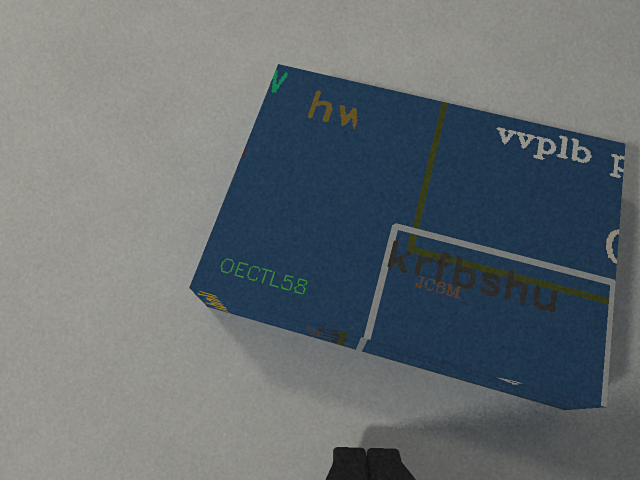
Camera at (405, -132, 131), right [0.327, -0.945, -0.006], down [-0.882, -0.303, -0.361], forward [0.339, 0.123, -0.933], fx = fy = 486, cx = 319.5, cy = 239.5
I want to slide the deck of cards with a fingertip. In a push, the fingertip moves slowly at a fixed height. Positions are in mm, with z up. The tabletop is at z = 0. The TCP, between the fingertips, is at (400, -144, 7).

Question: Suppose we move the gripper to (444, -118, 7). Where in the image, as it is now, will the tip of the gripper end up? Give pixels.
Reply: (318, 262)

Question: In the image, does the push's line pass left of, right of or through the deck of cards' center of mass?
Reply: Left of it

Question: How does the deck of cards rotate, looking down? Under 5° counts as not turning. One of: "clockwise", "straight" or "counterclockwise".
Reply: clockwise
